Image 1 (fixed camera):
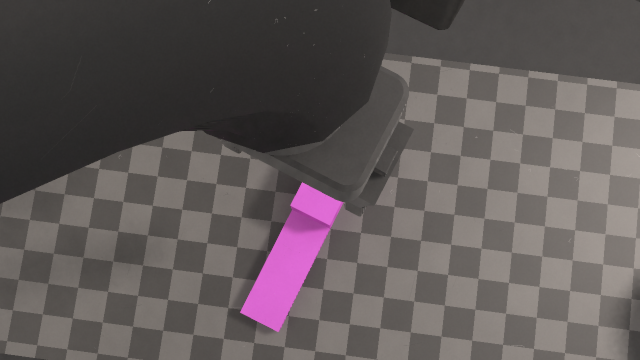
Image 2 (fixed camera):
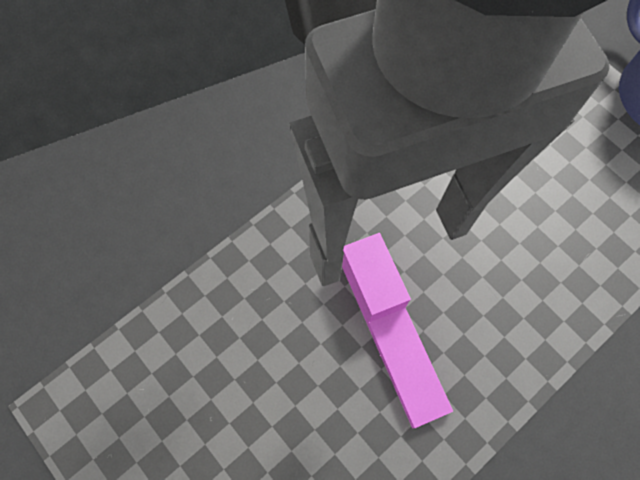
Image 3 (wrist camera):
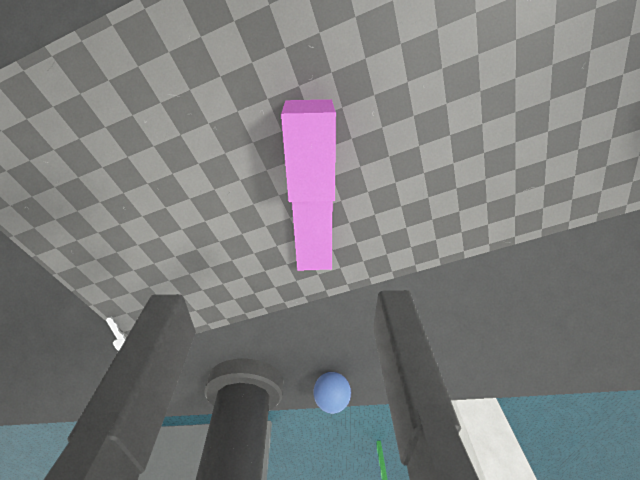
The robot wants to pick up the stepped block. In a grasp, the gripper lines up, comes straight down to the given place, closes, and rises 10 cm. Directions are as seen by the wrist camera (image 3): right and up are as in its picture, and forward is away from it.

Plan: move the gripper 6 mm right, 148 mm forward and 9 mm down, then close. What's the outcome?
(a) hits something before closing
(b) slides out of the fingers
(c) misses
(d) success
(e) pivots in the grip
c

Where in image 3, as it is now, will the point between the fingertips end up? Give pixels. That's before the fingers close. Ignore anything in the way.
(312, 280)

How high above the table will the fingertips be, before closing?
24 mm

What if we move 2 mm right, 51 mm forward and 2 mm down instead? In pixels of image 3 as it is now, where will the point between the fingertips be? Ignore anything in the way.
(299, 292)

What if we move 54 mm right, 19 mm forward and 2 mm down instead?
(425, 306)

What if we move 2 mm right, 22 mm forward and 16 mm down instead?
(294, 339)

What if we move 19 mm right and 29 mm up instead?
(340, 226)

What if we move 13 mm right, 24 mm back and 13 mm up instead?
(321, 284)

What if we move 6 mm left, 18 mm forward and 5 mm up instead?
(274, 289)

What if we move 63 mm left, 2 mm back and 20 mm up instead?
(92, 252)
